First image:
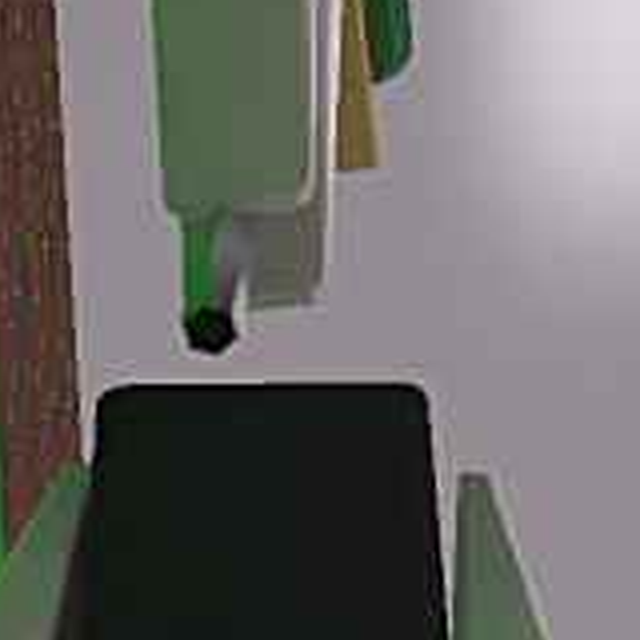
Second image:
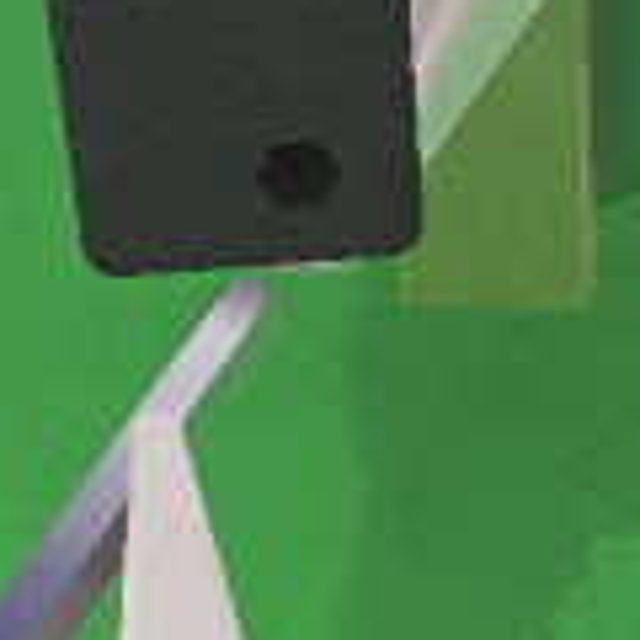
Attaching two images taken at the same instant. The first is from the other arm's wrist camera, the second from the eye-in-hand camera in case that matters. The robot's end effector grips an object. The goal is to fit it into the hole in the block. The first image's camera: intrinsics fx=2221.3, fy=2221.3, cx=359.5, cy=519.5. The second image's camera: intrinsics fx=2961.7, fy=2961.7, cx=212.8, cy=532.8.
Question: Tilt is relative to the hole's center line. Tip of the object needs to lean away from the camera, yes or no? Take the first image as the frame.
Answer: Yes
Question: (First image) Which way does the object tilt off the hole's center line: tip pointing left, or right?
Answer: left
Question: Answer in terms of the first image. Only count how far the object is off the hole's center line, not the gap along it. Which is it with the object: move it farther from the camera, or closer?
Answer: Move it closer to the camera, 2.6 mm.
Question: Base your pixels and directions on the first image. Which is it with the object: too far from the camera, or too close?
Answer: Too far from the camera, 2.6 mm.
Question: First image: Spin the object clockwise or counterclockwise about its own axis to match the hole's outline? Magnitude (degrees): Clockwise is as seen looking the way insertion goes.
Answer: counterclockwise, 14.8 degrees
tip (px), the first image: (210, 330)
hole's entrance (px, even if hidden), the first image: (204, 448)
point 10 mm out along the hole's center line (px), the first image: (205, 343)
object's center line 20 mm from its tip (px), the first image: (229, 231)
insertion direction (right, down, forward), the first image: [0.04, 0.73, -0.68]
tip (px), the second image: (251, 310)
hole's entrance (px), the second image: (298, 176)
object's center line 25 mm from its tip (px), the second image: (68, 567)
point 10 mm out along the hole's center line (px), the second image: (300, 268)
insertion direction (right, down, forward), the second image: [0.02, -0.60, 0.80]
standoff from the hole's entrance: 14.3 mm
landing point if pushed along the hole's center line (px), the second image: (252, 176)
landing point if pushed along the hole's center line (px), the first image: (209, 477)
